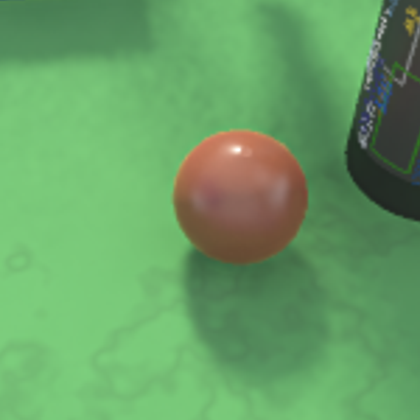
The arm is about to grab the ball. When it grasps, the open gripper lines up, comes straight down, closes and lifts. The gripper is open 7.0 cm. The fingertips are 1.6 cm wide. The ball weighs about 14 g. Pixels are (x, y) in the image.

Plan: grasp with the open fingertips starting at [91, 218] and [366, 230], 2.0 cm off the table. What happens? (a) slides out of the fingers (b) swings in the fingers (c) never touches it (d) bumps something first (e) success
e
